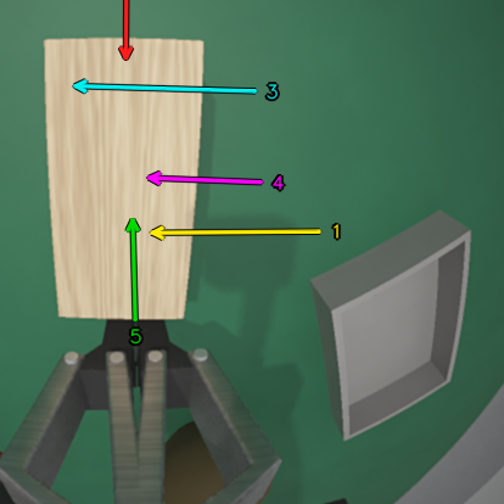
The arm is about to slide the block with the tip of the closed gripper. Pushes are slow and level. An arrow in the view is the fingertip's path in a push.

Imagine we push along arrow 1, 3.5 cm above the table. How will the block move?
It slides, and turns clockwise by about 10° (seen from above).
